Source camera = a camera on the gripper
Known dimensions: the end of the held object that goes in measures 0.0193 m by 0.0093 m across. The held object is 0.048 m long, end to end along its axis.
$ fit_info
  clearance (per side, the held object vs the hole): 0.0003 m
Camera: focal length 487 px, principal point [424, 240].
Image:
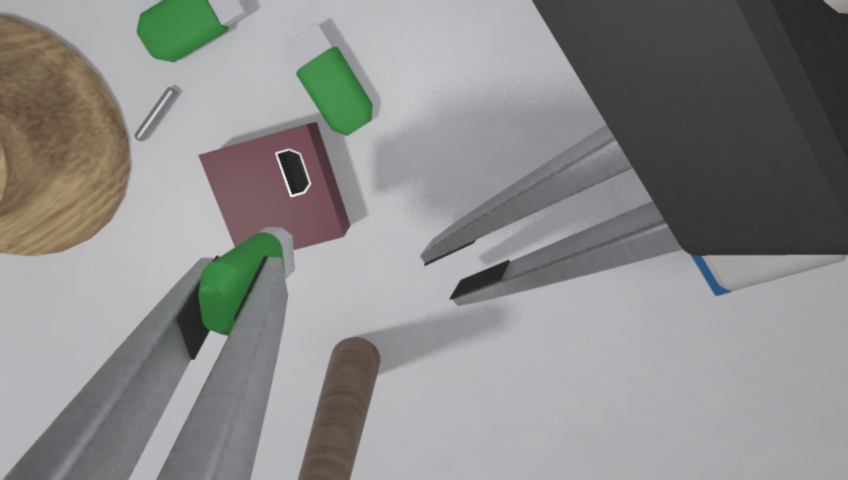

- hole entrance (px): [294, 171]
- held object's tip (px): [281, 252]
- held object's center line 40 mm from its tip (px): [227, 297]
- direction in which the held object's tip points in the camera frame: [0.12, -0.30, 0.95]
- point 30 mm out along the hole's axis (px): [275, 182]
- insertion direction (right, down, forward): [0.00, -0.28, 0.96]
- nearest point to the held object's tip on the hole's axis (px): [258, 192]
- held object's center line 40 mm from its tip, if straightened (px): [242, 294]
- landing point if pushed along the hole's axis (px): [311, 219]
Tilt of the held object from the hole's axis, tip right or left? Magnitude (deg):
right, 7°
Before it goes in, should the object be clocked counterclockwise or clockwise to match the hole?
counterclockwise
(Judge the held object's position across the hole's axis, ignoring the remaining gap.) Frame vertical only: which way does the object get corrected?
Toward the top
